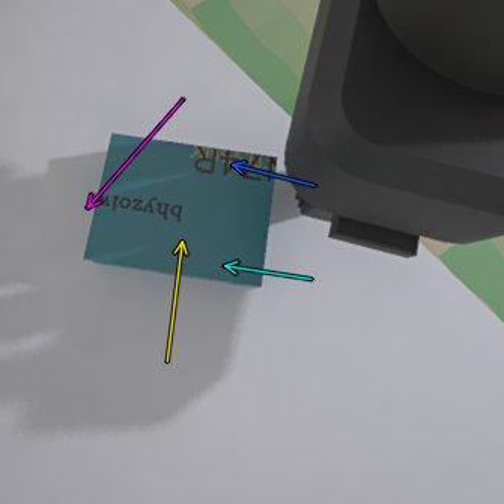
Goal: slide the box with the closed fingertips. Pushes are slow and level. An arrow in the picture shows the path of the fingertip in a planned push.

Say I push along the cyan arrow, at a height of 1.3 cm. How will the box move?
It slides, and turns clockwise by about 15° (seen from above).
